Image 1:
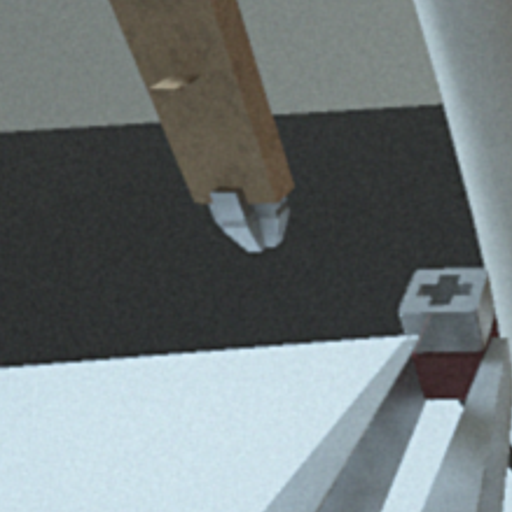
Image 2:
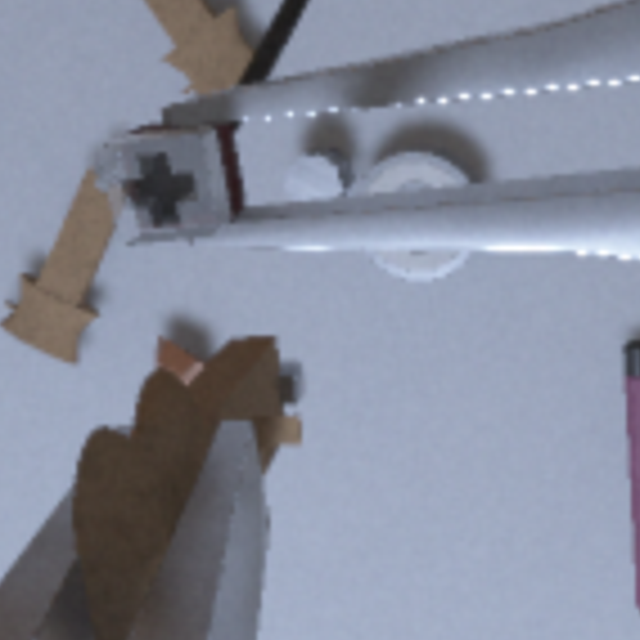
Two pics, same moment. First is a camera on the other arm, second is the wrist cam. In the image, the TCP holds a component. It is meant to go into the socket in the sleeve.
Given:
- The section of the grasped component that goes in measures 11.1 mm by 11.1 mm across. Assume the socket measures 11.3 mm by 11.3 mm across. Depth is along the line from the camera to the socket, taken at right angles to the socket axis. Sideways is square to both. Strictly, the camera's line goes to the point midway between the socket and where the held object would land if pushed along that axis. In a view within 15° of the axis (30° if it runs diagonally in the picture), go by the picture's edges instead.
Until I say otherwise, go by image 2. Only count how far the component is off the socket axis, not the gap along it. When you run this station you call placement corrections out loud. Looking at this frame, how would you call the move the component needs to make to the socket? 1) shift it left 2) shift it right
1

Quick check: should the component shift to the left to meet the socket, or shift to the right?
It should shift to the left.

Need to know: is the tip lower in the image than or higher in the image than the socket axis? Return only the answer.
lower

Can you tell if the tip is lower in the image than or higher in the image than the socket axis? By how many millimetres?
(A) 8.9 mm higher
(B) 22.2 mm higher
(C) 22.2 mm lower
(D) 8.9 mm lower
C

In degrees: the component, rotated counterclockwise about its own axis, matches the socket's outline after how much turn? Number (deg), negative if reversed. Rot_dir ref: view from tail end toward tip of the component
4
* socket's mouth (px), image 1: [444, 289]
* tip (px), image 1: [262, 242]
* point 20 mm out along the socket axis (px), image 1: [424, 203]
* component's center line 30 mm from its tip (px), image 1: [199, 68]
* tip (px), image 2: [271, 368]
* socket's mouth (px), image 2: [159, 190]
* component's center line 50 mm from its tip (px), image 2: [187, 487]
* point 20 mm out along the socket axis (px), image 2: [125, 214]
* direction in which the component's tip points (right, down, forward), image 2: [0.01, -0.31, 0.95]
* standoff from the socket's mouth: 22.0 mm
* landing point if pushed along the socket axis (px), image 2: [294, 329]
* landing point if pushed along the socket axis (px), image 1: [301, 341]

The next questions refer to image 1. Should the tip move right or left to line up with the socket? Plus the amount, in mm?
right, 29.0 mm

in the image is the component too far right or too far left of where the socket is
too far left

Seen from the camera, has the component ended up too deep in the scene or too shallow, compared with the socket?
Too shallow
